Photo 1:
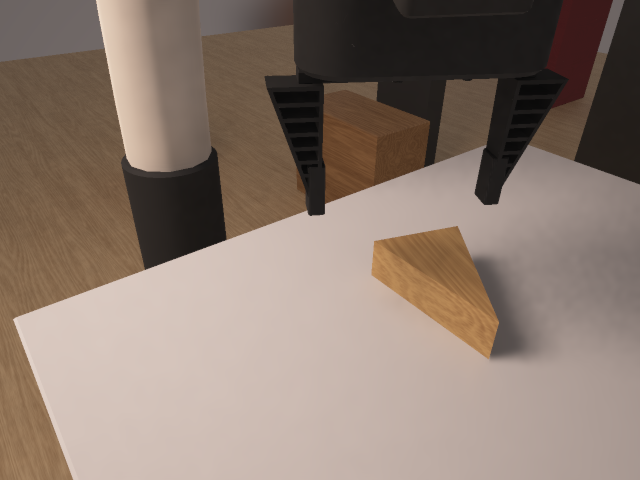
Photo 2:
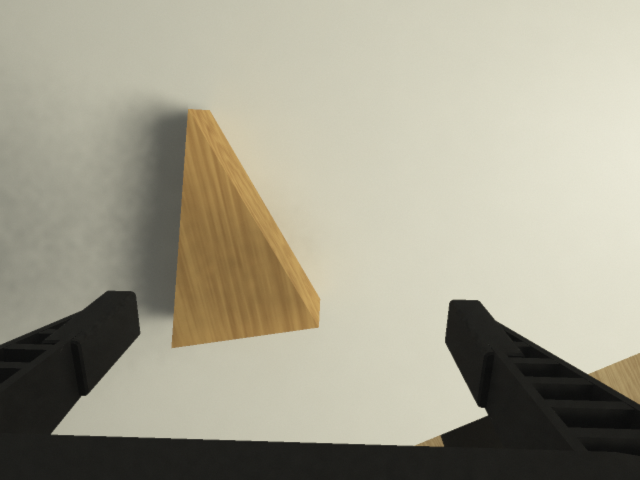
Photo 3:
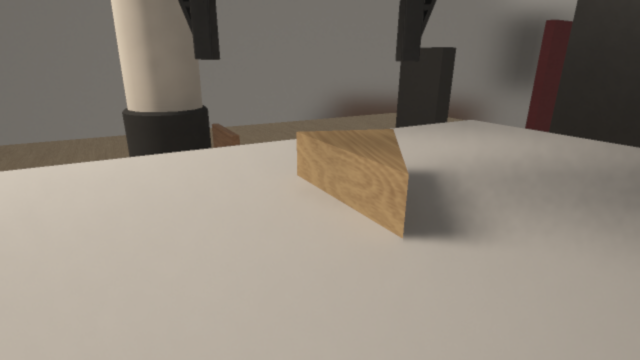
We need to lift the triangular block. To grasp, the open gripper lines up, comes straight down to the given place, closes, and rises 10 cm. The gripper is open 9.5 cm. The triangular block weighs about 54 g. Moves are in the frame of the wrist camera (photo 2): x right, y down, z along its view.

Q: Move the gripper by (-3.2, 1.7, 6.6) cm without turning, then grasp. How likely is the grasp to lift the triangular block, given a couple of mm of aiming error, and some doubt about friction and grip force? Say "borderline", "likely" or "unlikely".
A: borderline
